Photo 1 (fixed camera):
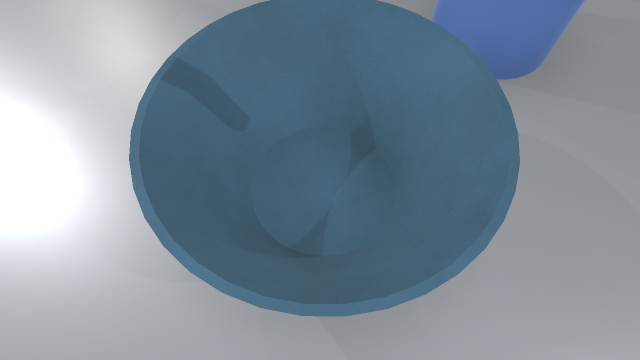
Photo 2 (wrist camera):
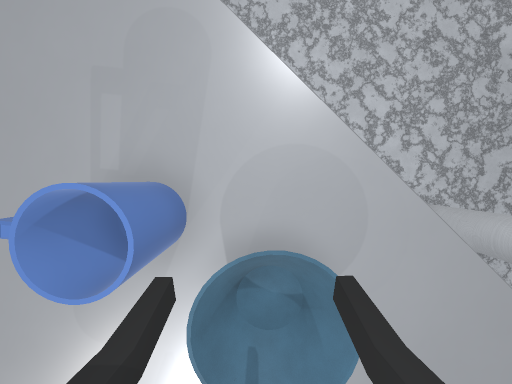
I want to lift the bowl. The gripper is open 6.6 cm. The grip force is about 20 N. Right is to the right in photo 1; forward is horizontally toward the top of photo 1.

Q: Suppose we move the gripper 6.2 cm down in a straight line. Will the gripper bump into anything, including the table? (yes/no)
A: no
